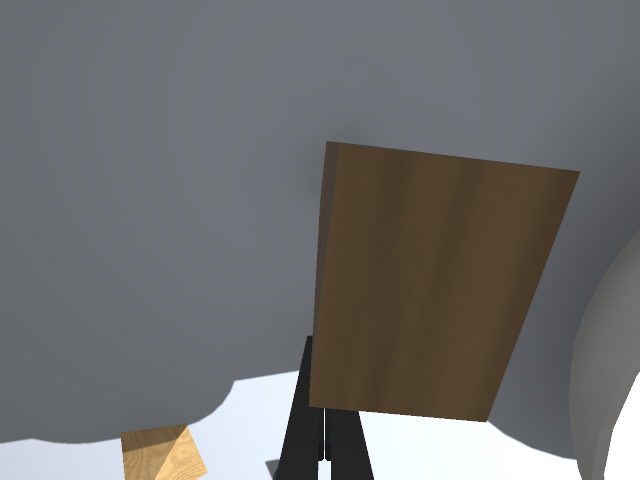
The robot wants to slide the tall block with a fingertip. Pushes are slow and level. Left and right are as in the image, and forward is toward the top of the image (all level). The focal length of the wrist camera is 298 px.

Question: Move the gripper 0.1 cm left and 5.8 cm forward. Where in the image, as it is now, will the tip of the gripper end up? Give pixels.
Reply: (323, 197)

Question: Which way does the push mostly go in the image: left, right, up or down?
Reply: up

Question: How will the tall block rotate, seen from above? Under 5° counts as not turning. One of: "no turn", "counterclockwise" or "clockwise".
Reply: clockwise
